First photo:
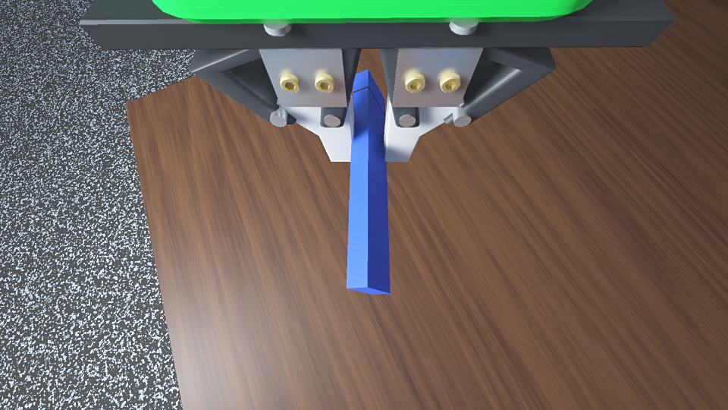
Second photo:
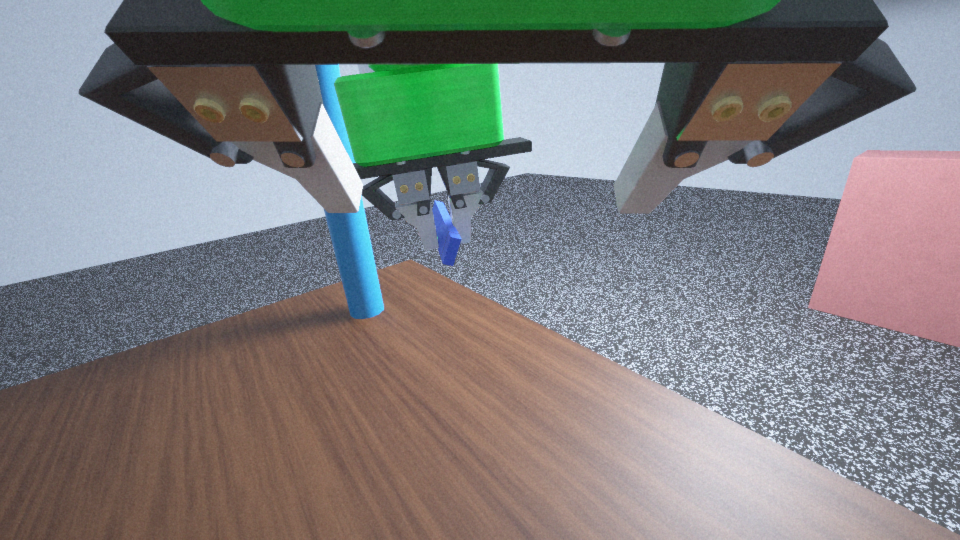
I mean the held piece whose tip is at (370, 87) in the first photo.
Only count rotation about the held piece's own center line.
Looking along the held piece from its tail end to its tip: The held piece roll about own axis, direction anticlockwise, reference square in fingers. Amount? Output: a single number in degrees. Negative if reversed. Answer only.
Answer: 24.9

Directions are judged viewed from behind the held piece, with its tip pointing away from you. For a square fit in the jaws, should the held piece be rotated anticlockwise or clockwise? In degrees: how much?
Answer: 24.9° clockwise

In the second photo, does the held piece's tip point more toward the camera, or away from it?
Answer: toward
